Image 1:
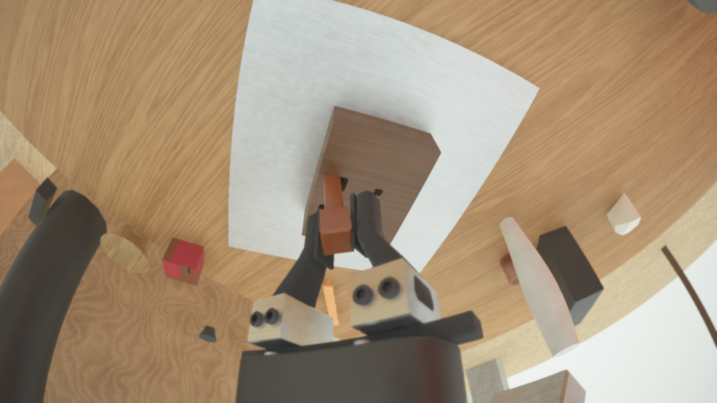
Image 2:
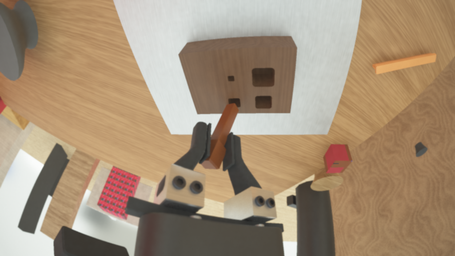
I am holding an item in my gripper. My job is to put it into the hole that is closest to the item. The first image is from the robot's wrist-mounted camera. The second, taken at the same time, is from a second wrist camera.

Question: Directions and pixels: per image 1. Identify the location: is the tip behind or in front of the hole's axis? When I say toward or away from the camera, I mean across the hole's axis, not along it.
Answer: In front
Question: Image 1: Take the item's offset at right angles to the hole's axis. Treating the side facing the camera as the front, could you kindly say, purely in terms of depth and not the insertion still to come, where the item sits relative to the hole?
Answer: In front of it
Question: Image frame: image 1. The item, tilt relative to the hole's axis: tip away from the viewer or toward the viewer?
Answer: Away
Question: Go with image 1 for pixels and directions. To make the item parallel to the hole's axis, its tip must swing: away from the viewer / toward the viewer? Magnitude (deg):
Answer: Toward, 12 degrees
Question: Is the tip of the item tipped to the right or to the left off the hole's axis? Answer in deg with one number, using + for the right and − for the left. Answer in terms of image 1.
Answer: -3
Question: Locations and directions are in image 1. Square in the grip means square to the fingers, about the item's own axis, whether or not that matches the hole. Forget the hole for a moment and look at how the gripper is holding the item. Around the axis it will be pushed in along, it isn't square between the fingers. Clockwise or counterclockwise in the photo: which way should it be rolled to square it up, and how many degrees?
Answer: counterclockwise, 27 degrees
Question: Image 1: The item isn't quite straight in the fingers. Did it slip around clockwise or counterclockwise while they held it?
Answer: It slipped around clockwise, 27 degrees.
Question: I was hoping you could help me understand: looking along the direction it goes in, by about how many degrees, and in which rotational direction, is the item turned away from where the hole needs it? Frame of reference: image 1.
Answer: 21° counterclockwise
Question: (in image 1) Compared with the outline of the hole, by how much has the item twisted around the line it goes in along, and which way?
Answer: Anticlockwise, 21°.
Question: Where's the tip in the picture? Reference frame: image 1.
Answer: (332, 181)
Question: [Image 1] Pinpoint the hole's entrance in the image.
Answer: (338, 183)
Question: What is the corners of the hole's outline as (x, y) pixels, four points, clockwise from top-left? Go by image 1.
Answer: (331, 174), (349, 178), (344, 191), (327, 188)
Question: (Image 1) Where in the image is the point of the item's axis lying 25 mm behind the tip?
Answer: (334, 204)
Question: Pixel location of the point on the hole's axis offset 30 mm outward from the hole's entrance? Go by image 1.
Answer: (338, 223)
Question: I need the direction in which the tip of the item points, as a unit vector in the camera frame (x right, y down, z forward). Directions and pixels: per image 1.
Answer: [-0.11, -0.48, 0.87]
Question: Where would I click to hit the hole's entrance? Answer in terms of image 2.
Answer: (234, 102)
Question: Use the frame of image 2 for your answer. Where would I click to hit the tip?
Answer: (232, 107)
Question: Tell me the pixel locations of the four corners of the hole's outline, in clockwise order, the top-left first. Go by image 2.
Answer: (227, 98), (239, 98), (240, 107), (229, 107)
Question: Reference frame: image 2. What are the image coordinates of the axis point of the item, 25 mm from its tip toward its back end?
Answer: (222, 131)
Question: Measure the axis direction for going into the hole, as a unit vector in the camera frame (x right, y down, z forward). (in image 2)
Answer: [0.11, -0.74, 0.66]
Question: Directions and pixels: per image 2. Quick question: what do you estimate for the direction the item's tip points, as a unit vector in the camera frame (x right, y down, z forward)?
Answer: [0.32, -0.73, 0.61]
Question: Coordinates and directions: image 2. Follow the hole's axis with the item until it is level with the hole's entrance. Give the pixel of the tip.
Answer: (232, 106)
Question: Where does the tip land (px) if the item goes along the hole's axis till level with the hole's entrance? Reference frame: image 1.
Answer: (332, 179)
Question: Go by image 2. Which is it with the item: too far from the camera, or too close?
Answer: Too far from the camera, 4 mm.
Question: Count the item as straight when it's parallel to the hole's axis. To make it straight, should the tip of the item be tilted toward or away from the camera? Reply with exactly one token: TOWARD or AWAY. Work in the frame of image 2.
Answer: AWAY
